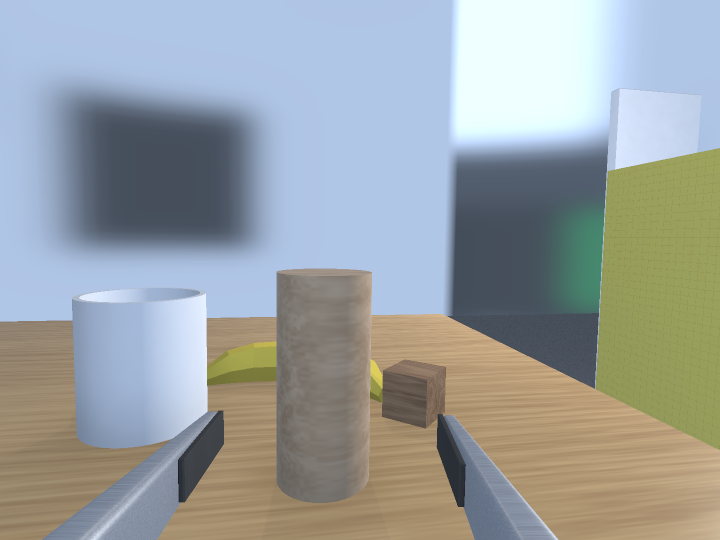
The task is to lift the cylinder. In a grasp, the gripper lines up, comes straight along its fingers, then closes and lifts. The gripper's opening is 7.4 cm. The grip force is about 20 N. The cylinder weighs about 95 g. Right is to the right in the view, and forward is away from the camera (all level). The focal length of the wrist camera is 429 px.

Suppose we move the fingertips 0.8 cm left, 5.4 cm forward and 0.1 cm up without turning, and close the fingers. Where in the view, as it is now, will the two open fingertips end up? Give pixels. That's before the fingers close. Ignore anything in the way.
(242, 374) and (399, 376)

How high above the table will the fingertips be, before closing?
5.1 cm

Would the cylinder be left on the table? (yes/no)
no

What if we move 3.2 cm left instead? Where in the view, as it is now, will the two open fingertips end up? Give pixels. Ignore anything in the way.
(131, 425) and (344, 429)

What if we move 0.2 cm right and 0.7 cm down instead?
(230, 447) and (442, 450)

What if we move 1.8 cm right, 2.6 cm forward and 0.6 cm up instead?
(288, 386) and (470, 389)

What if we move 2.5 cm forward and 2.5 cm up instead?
(243, 338) and (427, 341)
